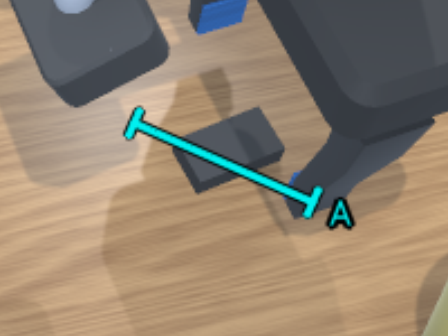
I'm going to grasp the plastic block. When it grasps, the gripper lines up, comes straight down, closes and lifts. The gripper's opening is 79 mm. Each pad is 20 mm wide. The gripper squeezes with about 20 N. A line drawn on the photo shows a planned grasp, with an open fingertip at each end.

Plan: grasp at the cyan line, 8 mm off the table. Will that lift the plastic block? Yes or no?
Yes
